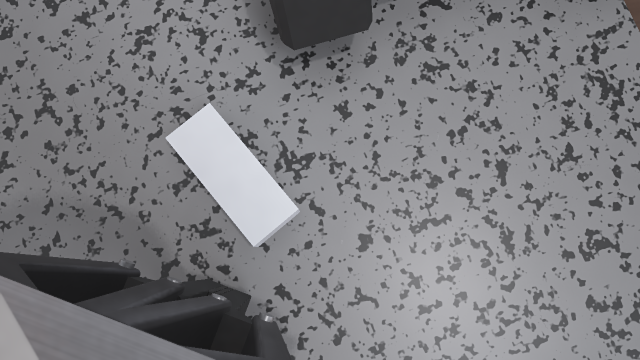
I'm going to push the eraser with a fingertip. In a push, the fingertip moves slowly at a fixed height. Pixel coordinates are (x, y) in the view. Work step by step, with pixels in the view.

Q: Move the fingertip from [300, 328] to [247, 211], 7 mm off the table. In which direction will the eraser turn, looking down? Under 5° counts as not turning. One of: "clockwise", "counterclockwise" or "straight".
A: Center of mass: [233, 175]
Looking along the push, its line passes 1 mm left of the center of mass.
That leaves almost no lever to turn it.
Answer: straight
